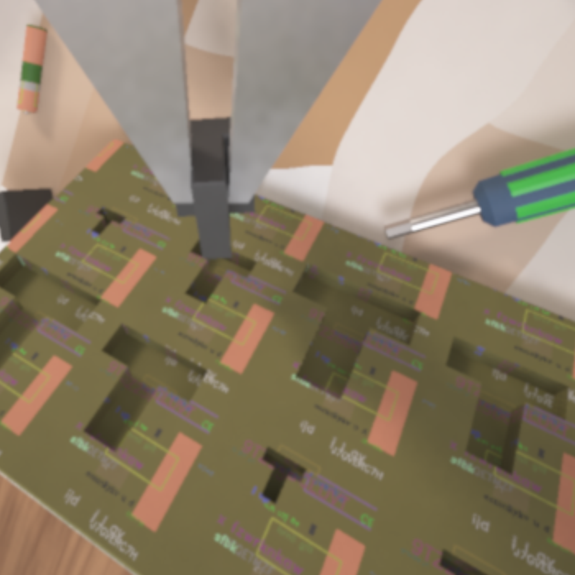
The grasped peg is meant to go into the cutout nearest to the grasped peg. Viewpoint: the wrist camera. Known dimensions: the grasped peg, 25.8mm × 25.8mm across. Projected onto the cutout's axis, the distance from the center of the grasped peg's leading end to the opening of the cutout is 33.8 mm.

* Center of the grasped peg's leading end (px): (216, 226)
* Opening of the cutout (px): (212, 272)
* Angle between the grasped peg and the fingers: 12 degrees
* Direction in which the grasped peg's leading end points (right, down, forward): [0.07, 0.58, 0.81]
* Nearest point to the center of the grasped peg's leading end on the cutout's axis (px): (209, 218)

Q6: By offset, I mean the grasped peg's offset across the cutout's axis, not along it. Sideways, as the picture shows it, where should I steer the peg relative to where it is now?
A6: Further left

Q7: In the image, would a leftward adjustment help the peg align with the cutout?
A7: Yes

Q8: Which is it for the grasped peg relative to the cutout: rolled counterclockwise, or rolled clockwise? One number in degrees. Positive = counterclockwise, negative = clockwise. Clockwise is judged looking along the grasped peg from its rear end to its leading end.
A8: 30

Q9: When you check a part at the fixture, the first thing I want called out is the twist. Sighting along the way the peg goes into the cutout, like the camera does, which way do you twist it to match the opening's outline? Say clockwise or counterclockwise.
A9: clockwise

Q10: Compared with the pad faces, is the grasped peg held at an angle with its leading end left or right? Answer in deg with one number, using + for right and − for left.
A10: 4

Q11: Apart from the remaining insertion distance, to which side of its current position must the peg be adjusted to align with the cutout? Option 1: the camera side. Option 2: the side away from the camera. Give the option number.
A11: 2
